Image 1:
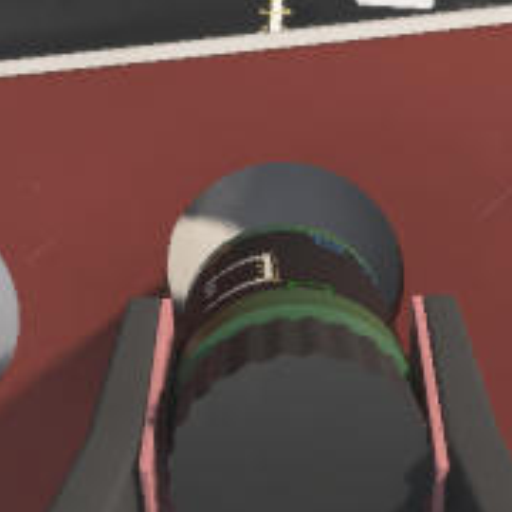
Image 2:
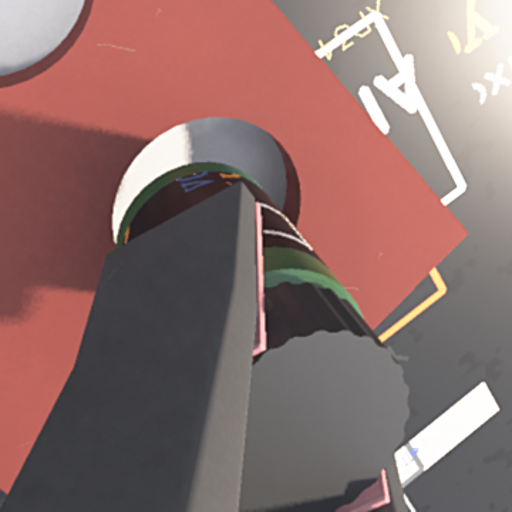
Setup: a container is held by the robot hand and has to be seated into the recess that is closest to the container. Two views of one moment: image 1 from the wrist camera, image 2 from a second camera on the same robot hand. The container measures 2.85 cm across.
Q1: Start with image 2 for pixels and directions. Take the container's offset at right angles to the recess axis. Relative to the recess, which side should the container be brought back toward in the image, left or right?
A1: Right
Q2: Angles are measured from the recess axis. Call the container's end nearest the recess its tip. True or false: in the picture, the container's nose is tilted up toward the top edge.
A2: True
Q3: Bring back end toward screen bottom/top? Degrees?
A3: Toward screen top, 2°
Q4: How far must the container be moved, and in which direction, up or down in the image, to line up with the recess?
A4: 2.5 mm up
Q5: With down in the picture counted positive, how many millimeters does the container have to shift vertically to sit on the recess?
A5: -2.5 mm
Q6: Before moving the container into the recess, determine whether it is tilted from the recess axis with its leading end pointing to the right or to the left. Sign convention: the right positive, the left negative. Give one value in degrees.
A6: 0
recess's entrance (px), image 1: (283, 280)
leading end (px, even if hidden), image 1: (283, 316)
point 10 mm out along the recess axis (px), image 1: (283, 299)
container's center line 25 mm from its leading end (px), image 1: (290, 376)
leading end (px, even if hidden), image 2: (193, 233)
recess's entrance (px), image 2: (209, 211)
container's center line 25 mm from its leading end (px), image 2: (237, 307)
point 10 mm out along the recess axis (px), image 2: (226, 234)
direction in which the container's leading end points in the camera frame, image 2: [-0.32, -0.22, 0.92]
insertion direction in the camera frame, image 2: [-0.31, -0.18, 0.93]
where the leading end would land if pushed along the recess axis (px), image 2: (189, 227)
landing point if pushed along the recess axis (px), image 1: (283, 311)
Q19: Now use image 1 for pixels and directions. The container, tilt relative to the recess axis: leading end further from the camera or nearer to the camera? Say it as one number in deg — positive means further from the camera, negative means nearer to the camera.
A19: -1
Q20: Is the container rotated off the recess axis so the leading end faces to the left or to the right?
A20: left
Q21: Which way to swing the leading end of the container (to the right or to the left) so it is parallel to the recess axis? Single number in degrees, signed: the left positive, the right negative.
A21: -2
